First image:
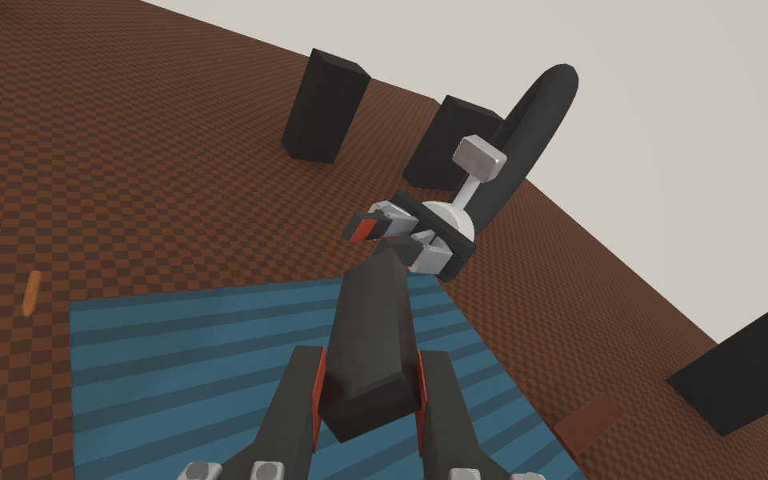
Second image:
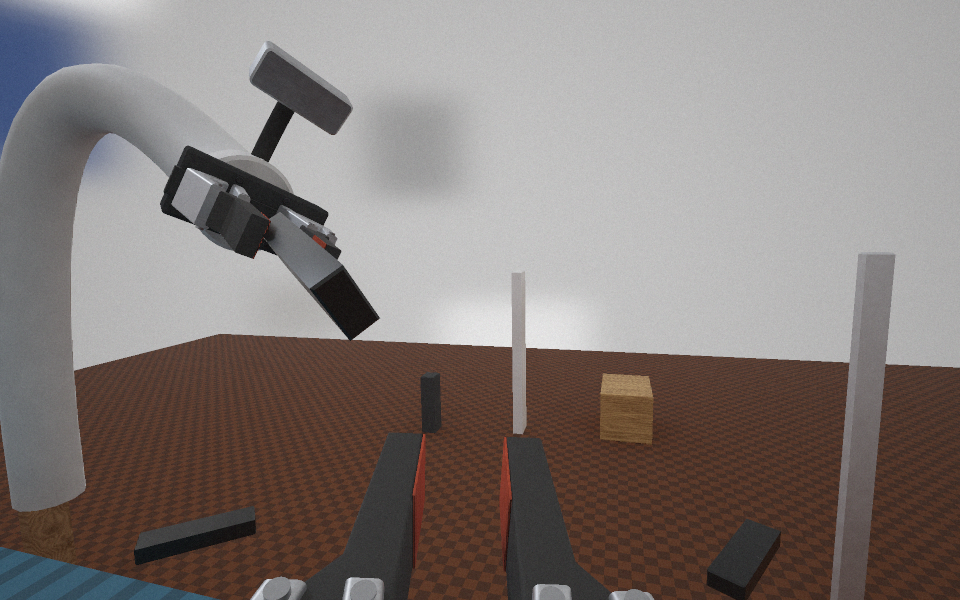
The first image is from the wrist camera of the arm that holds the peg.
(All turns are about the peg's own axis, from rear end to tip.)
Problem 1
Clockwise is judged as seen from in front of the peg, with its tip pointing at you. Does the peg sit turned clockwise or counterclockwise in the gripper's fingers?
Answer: Clockwise
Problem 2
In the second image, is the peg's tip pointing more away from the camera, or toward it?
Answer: Toward
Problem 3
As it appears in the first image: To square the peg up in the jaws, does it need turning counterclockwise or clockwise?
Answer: Clockwise
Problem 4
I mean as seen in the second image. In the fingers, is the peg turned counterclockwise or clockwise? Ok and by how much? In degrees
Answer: 31° clockwise
